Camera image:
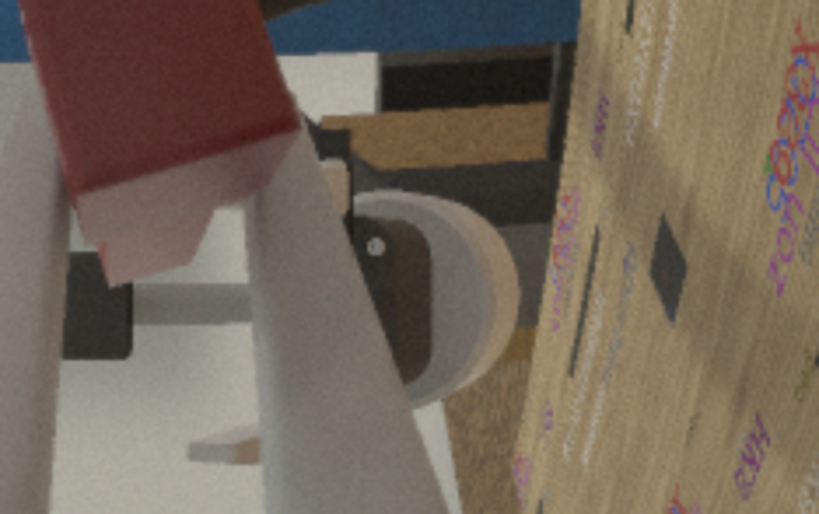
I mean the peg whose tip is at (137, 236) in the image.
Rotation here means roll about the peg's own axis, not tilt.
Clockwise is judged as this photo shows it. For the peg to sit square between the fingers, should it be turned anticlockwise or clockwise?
Clockwise
